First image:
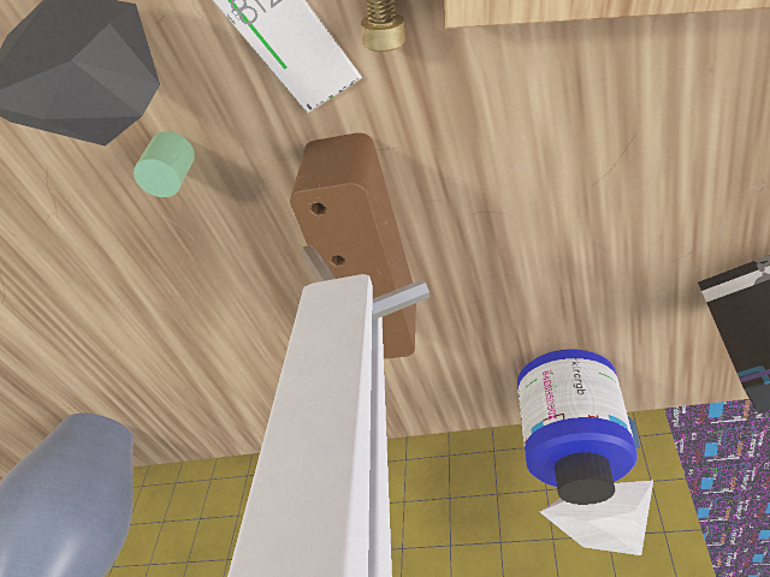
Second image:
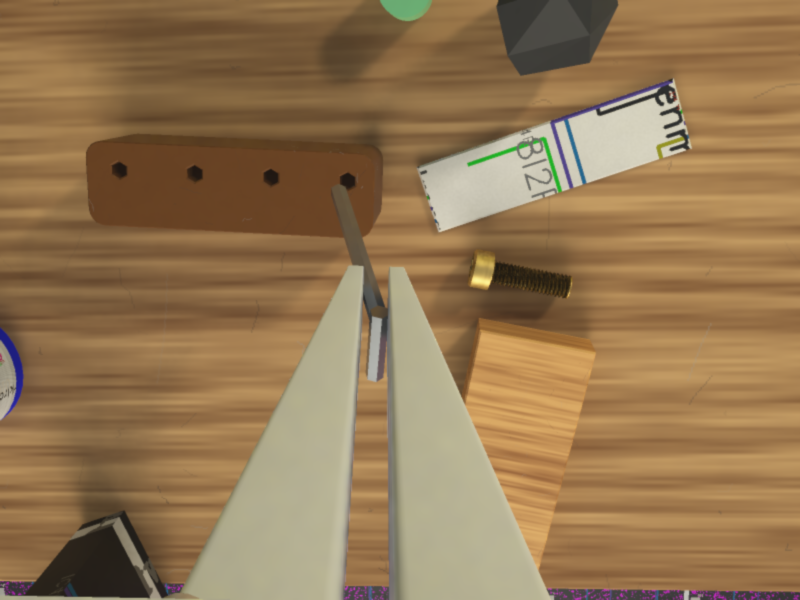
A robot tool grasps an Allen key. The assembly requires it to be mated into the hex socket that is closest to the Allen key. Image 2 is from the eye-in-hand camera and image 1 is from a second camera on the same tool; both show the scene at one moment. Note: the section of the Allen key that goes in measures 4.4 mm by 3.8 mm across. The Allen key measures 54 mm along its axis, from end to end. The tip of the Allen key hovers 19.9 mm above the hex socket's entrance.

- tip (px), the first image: (308, 251)
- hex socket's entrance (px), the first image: (318, 209)
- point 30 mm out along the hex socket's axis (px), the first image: (303, 275)
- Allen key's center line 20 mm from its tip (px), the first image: (322, 272)
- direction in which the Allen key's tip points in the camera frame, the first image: [-0.30, -0.34, 0.89]
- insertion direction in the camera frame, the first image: [0.06, -0.71, 0.70]
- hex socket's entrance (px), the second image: (347, 181)
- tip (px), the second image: (337, 190)
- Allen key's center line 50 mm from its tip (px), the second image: (377, 315)
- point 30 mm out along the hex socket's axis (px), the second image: (332, 196)
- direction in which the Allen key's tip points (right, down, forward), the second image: [-0.23, -0.65, 0.72]
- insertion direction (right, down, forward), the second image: [0.06, -0.27, 0.96]
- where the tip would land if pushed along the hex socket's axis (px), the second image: (347, 180)
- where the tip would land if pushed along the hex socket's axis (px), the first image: (317, 209)
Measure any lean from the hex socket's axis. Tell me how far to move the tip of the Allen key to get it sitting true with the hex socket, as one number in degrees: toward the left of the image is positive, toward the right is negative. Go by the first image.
-14°
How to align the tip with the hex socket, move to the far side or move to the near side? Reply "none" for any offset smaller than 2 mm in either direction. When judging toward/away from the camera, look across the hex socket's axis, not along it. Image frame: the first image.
none
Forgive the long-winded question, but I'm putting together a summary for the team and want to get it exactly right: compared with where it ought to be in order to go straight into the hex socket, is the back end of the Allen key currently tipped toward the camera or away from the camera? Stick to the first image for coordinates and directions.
Toward
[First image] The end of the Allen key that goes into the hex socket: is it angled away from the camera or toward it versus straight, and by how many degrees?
Away from the camera, 29°
